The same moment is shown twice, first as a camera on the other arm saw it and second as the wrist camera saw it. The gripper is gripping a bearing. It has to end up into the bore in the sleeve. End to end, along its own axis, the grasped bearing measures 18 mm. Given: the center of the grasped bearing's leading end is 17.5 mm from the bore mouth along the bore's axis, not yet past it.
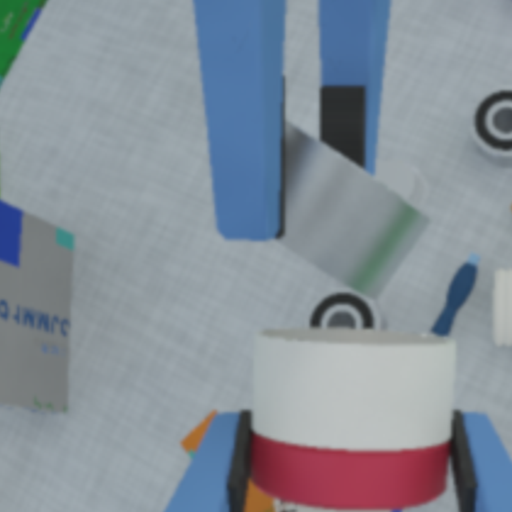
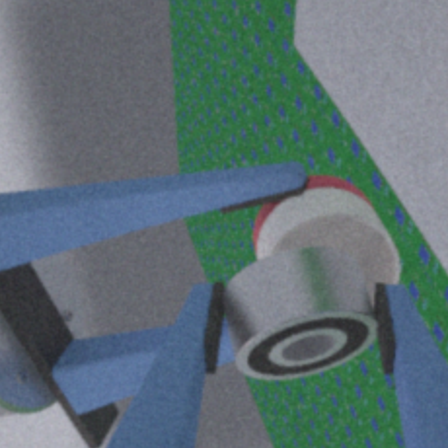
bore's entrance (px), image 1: (355, 335)
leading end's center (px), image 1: (294, 244)
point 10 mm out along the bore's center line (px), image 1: (358, 285)
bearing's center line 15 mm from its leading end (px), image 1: (340, 178)
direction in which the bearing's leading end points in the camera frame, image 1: [-0.56, 0.80, 0.21]
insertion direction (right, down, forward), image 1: [-0.04, 0.98, 0.19]
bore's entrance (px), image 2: (332, 277)
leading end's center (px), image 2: (291, 286)
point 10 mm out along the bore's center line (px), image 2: (339, 294)
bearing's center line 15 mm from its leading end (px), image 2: (305, 337)
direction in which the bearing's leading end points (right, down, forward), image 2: [-0.23, -0.87, 0.44]
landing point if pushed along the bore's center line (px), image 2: (282, 256)
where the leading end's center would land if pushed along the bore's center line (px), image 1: (291, 337)

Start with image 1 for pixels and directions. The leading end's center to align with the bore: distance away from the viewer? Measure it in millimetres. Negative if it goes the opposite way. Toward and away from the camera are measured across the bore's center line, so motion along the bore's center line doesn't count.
11

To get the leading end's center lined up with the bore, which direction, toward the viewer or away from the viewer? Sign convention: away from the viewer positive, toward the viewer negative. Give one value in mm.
11

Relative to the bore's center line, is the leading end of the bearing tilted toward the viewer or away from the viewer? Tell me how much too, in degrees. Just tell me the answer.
away, 4°

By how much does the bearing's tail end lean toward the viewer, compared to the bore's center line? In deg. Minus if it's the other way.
4

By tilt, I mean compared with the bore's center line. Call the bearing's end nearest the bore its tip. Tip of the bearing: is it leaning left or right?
Left.

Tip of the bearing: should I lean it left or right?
Right.

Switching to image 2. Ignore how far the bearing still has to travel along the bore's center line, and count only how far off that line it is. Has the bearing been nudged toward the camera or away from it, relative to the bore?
Toward it

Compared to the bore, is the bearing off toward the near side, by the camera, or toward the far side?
Toward the near side, 12 mm.

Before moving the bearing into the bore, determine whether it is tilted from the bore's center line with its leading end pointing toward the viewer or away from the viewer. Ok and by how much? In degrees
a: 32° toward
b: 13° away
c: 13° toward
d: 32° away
a

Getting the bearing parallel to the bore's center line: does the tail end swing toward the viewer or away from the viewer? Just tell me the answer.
toward
